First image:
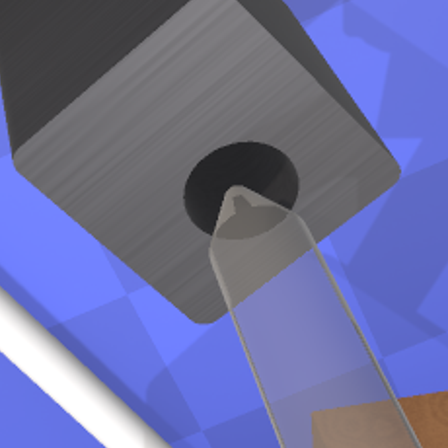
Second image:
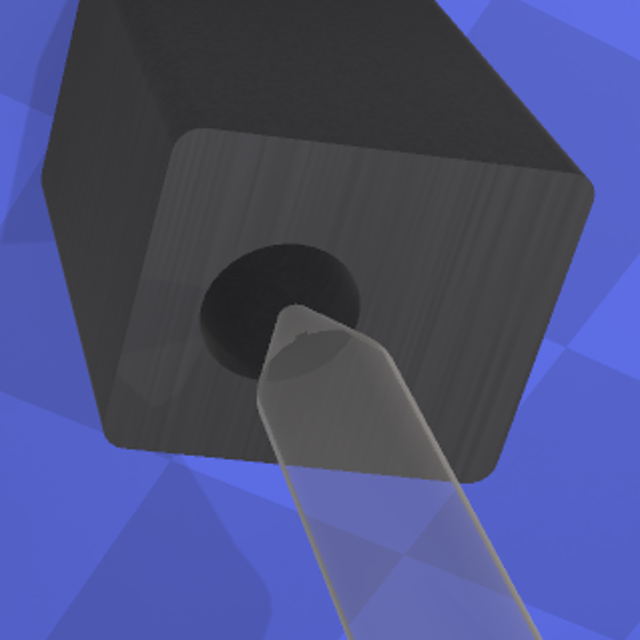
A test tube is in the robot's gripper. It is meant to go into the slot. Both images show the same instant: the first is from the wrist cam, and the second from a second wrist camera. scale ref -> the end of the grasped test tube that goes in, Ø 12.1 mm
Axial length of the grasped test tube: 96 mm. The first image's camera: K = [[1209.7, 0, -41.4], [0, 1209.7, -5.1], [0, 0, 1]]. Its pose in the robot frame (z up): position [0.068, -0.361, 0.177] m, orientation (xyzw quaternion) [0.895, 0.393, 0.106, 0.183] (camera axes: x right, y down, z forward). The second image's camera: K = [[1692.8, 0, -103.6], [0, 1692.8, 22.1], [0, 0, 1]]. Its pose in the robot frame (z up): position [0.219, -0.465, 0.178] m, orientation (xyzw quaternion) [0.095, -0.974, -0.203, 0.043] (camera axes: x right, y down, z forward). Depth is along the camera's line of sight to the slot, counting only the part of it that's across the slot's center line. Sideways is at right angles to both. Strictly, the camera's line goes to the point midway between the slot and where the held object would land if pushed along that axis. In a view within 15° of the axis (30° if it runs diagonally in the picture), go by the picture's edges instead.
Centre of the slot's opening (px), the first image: (241, 191)
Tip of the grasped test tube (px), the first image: (236, 195)
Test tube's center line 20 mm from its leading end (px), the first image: (282, 297)
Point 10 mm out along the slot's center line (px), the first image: (262, 238)
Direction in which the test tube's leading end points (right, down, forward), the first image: [-0.05, -0.42, 0.91]
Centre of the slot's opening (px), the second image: (280, 313)
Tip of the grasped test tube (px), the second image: (294, 318)
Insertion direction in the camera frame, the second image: [-0.04, -0.40, 0.91]
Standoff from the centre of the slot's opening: 1.3 mm
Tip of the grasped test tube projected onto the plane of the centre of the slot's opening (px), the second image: (290, 310)
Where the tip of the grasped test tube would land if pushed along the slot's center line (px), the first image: (234, 189)
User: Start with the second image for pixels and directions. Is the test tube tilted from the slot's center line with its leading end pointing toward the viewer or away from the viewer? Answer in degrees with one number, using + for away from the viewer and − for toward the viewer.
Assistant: 0
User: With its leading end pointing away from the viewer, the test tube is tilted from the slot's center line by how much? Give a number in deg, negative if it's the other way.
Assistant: 0
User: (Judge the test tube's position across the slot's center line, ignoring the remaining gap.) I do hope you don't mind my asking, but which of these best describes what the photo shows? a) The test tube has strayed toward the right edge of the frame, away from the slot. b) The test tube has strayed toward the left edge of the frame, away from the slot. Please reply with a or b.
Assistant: a
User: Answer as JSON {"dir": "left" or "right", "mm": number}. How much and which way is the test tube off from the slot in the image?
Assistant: {"dir": "right", "mm": 1.0}
